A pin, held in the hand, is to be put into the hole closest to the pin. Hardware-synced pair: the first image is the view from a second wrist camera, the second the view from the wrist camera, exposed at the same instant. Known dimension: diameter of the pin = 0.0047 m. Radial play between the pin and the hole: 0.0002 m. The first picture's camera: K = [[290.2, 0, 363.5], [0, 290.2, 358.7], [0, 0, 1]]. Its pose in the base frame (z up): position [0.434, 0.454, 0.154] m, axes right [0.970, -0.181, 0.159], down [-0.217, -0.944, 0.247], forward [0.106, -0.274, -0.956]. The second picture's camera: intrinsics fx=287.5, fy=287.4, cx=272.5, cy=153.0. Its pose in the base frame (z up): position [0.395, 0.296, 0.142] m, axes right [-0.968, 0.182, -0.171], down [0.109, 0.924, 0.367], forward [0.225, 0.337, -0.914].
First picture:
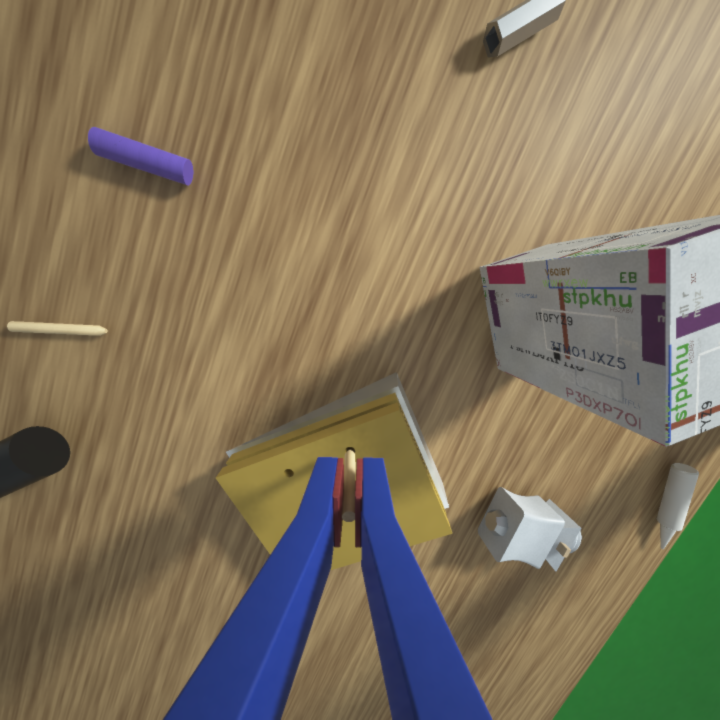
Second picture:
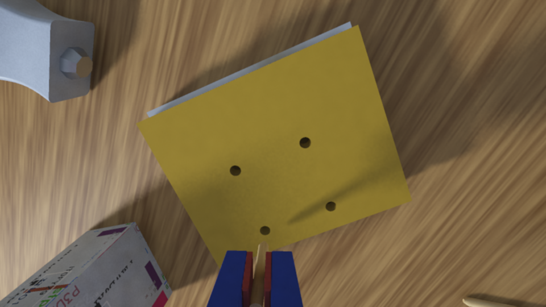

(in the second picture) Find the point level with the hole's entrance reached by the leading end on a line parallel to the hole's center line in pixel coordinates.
[264, 236]
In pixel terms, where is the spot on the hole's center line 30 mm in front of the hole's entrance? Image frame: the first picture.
[345, 500]
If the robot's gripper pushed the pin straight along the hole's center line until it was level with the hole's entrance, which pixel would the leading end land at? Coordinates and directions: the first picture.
[350, 445]
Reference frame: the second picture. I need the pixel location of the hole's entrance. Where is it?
[265, 230]
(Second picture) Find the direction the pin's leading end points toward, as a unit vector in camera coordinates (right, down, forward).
[0.05, -0.32, 0.94]
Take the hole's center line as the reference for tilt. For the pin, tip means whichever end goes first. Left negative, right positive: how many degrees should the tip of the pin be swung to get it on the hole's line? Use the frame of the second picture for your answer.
-2°
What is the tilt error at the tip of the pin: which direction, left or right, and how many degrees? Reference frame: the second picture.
Right, 2°
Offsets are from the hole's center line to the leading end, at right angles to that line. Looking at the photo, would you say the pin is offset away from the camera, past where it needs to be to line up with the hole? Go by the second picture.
Yes
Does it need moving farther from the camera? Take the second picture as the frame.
No.
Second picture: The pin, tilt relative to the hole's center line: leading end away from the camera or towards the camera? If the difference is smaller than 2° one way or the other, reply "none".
none
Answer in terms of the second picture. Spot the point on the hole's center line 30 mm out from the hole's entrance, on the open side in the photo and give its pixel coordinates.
[262, 275]
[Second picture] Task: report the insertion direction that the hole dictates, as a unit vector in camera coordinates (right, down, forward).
[0.01, -0.31, 0.95]
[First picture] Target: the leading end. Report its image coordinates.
[349, 451]
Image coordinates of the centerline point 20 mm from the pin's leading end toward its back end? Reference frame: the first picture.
[349, 482]
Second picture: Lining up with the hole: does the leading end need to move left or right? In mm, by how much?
0 mm
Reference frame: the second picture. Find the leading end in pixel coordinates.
[264, 242]
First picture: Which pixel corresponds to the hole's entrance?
[350, 451]
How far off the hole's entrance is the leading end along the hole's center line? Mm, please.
5 mm
